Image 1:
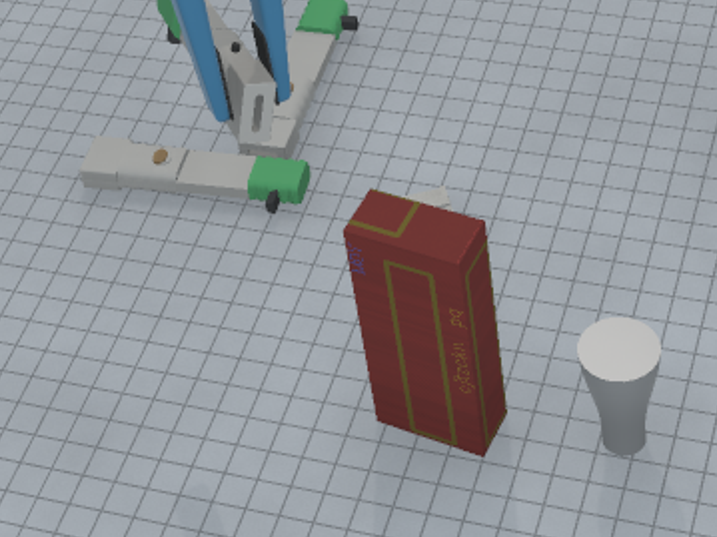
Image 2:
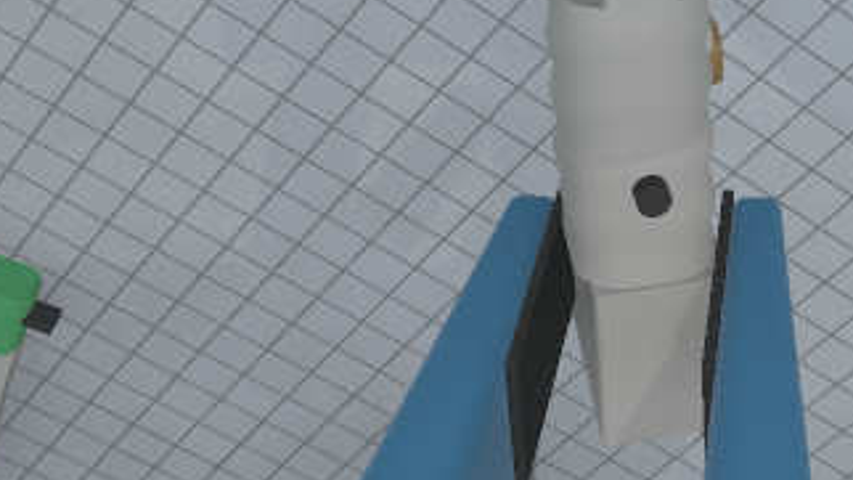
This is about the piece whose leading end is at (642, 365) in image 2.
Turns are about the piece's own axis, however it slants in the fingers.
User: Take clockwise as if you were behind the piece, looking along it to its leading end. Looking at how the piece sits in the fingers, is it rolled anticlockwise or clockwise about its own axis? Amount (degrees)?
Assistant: Anticlockwise, 17°

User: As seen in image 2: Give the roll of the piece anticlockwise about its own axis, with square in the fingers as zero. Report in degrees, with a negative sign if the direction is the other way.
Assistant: +17

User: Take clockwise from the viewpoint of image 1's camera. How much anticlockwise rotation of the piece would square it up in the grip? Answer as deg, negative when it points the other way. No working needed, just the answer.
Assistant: +17
